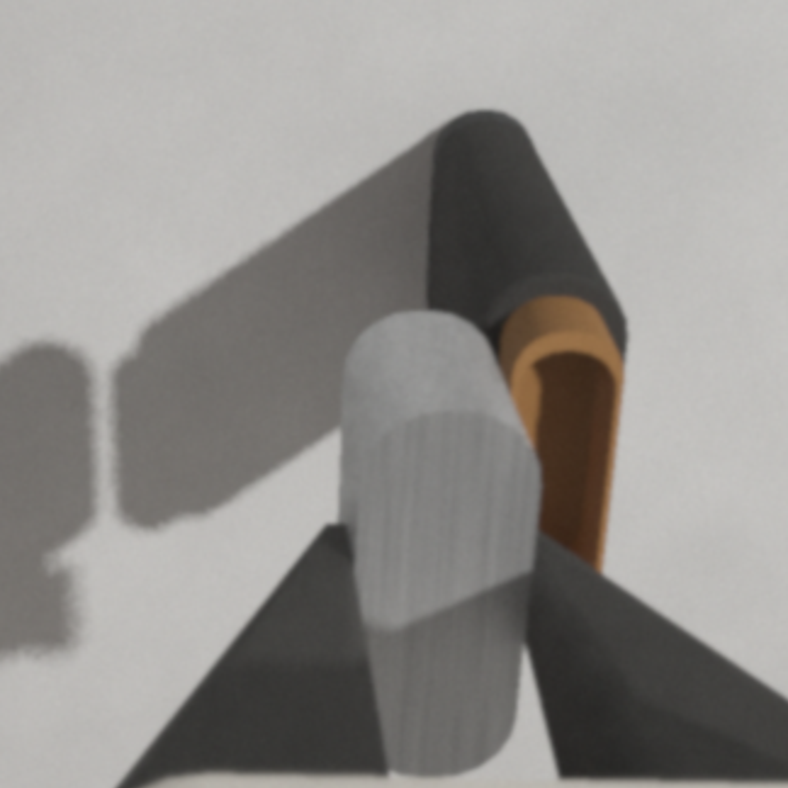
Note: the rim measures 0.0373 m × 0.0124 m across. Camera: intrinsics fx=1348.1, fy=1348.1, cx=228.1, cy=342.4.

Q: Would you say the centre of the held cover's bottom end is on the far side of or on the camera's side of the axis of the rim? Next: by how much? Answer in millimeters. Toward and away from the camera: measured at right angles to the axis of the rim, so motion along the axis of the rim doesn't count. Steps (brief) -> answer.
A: Leading end at (412, 479), rim at (558, 481)
Gap along the axis ≈ 1.3 mm
Pushed straight on, it lands at (411, 474)
Its miss has a component of 33.8 px towards the camera
Scale that way ≈ 7.66 px/mm
Offset = 33.8 / 7.66 = 4.4 mm
Answer: 4.4 mm to the camera's side
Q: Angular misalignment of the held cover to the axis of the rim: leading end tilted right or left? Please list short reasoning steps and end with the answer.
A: Leading end at (412, 479)
20 mm back along its center line: (433, 571)
If it were straight, that would be at (421, 571)
The difference has a component of 11.4 px right
At about 9.85 px/mm, that's 11.4 / 9.85 = 1.2 mm
Its tail end leans asin(1.2 / 20) = 3° that way, so its leading end points left
Answer: left
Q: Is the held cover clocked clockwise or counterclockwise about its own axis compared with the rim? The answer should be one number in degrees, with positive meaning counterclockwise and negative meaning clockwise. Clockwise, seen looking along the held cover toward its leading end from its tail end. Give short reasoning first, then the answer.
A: Across its leading end, its midline runs from (338, 478) to (486, 480)
Matched to the rim, that would run from (338, 479) to (486, 479)
So it's rolled about 1° clockwise
Answer: -1
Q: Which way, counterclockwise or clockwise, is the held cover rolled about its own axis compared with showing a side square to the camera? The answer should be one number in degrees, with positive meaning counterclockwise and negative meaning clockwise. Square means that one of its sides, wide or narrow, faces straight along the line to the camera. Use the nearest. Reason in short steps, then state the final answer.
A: Across its leading end, its midline runs from (338, 478) to (486, 480)
Square to the camera, that would run from (340, 494) to (485, 464)
So it's rolled about 14° clockwise
Answer: -14
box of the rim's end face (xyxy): [496, 332, 624, 618]
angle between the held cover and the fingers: 0°
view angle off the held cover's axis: 29°
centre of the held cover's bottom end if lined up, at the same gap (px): (560, 487)
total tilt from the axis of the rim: 3°
